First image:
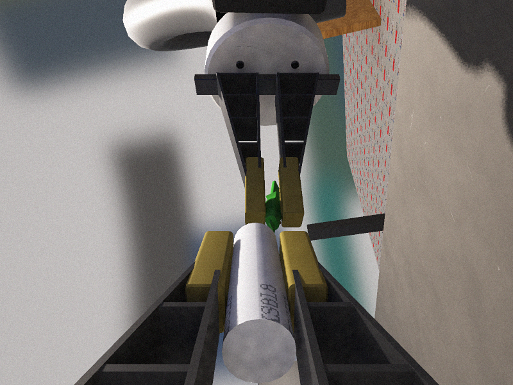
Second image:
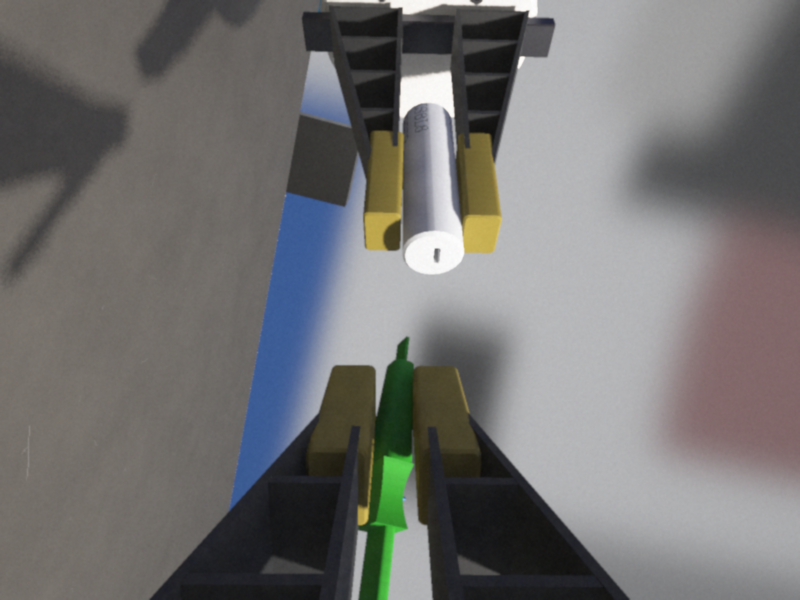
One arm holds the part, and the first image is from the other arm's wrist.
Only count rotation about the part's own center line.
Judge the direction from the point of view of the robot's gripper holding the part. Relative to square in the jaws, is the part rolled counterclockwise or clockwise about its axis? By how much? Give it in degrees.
Clockwise, 26°
